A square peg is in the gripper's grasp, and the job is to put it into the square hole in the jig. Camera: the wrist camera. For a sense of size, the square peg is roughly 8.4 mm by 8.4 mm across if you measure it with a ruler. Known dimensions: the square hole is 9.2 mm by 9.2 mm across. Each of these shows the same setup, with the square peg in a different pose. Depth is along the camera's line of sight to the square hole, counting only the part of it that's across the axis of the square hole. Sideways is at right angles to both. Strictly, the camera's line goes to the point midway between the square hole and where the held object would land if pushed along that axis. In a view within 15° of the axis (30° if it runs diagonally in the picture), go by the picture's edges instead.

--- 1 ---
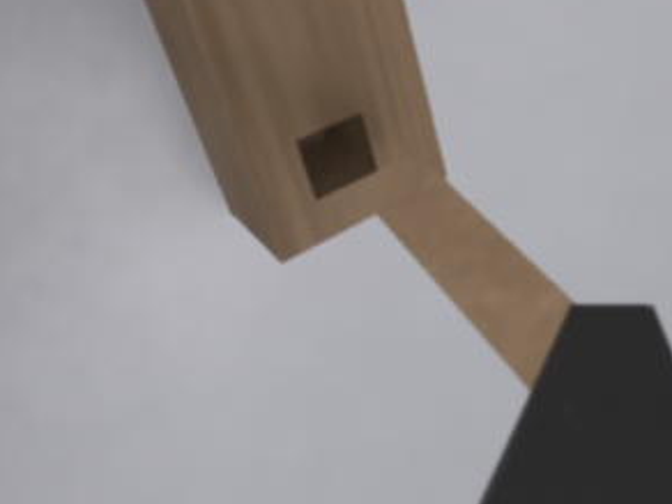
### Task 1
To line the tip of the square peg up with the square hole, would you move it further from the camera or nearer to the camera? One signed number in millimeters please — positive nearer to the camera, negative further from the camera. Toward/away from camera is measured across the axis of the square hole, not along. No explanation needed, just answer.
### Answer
3.3
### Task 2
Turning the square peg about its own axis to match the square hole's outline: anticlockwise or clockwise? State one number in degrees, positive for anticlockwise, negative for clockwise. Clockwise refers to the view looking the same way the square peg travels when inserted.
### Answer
-23
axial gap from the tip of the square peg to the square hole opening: 10.9 mm

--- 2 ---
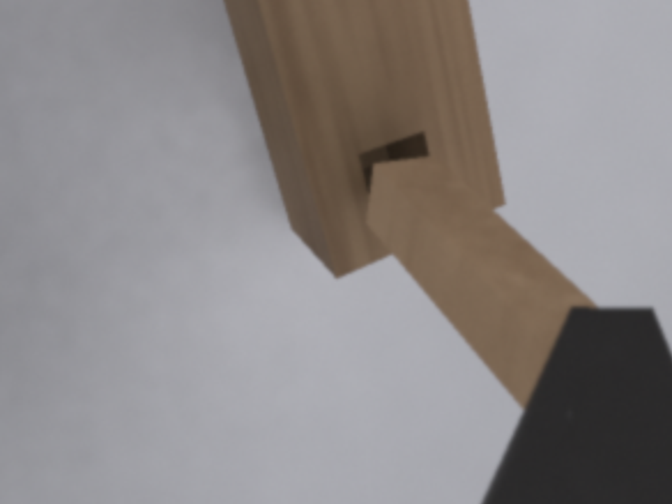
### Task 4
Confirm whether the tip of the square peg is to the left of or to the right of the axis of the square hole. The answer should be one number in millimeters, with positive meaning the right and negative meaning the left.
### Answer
-1.7
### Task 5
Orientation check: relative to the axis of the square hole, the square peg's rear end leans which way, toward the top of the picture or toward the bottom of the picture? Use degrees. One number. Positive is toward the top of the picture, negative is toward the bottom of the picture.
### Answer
-11
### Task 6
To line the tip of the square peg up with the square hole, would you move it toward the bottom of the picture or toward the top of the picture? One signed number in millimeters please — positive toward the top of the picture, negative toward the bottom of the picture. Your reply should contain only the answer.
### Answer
0.3
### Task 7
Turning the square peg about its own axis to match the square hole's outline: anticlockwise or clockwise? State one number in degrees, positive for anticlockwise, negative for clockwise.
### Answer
15
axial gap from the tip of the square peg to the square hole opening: 4.5 mm

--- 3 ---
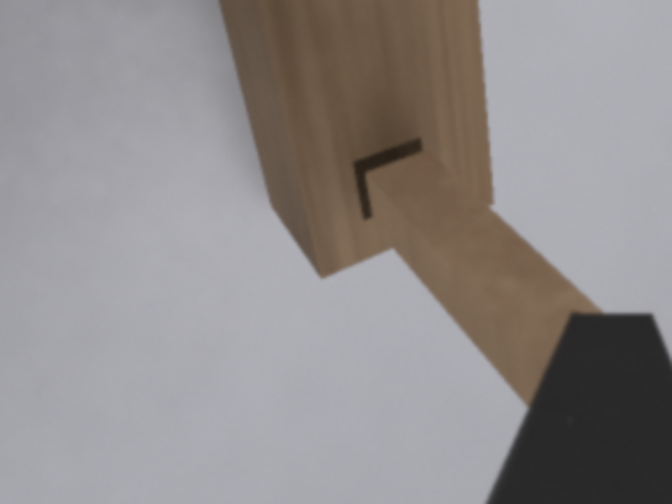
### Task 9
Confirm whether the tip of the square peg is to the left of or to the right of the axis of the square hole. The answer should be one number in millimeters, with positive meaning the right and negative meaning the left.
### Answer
0.0
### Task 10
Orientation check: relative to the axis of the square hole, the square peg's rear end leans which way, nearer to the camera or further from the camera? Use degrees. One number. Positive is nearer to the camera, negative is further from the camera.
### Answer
0
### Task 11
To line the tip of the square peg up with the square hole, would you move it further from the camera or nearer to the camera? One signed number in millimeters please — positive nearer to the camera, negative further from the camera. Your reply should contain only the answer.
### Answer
0.0
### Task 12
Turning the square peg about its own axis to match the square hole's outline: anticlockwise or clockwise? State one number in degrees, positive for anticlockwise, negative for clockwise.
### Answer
0
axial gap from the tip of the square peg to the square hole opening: 2.6 mm

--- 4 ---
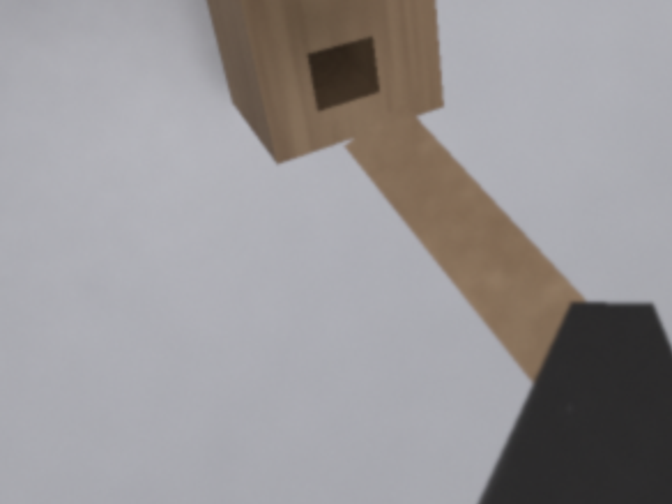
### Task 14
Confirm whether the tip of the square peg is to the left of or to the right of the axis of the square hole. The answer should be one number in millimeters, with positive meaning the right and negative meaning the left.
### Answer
-2.3
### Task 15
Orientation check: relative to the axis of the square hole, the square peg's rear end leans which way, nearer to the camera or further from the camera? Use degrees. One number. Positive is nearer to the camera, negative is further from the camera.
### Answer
-5
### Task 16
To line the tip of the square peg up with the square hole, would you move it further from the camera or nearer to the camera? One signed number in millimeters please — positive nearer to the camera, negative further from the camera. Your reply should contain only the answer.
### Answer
-1.3
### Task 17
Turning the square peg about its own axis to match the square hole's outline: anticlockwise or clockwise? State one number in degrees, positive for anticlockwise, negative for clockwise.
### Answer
-23
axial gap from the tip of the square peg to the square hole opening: 18.9 mm

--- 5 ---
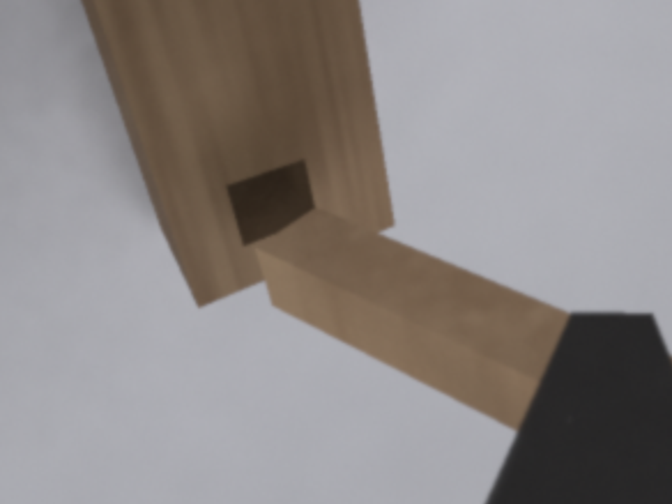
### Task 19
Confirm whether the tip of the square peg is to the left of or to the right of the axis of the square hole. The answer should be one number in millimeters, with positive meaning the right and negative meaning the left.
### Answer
-1.4
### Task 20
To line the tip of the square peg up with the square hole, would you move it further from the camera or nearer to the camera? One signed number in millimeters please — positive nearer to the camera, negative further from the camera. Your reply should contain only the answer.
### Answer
0.6
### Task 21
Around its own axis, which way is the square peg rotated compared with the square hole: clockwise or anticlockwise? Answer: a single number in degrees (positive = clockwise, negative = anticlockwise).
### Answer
0
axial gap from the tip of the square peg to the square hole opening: 10.2 mm

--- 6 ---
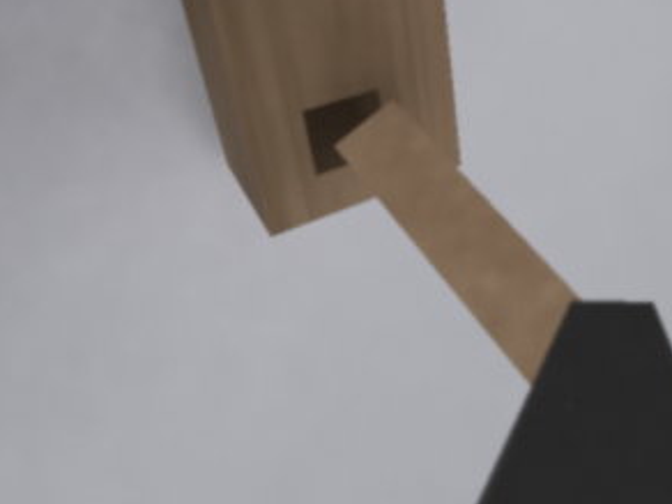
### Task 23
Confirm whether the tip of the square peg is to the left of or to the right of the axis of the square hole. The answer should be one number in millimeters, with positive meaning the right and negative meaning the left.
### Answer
2.2
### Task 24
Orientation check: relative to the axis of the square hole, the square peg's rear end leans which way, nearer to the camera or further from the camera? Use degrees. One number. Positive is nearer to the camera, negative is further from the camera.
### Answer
-11
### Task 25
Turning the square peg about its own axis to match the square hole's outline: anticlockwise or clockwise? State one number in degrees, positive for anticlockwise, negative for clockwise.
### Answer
-26
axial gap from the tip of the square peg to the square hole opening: 4.5 mm

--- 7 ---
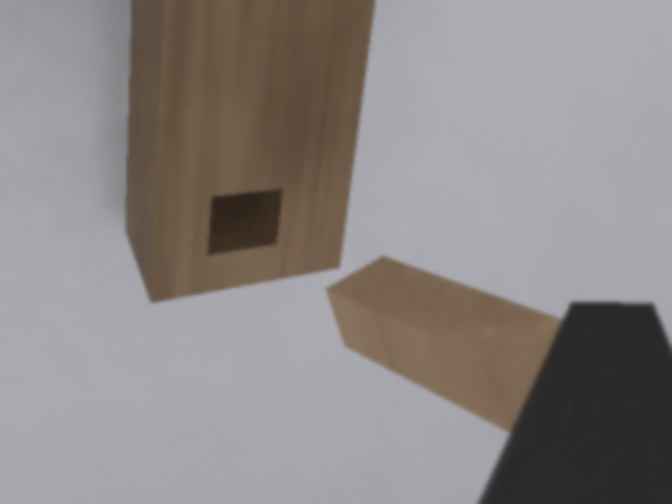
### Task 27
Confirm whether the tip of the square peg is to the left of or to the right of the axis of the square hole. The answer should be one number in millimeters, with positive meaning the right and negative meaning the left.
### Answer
7.0
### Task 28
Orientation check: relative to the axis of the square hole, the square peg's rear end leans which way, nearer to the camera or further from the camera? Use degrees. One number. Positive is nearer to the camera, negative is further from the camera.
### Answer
13
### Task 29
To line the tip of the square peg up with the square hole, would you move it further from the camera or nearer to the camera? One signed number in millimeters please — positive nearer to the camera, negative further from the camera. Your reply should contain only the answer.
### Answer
4.1
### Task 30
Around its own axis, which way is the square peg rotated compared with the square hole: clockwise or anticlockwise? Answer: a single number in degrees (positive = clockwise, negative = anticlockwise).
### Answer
-16
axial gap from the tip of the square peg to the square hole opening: 22.4 mm

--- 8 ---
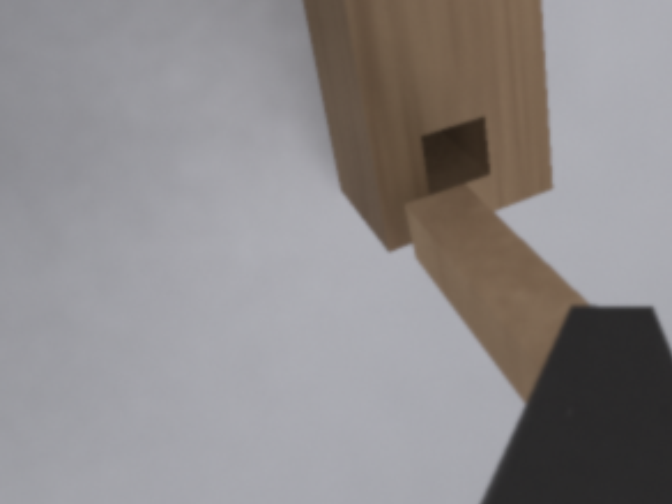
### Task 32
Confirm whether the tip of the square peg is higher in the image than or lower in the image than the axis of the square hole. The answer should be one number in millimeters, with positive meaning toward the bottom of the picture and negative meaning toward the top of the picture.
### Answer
7.7
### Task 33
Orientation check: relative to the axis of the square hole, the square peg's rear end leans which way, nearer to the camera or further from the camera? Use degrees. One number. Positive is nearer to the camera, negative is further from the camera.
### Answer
6
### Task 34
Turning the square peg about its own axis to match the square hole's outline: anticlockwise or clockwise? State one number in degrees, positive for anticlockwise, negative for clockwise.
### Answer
-1
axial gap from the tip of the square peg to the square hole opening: 1.7 mm
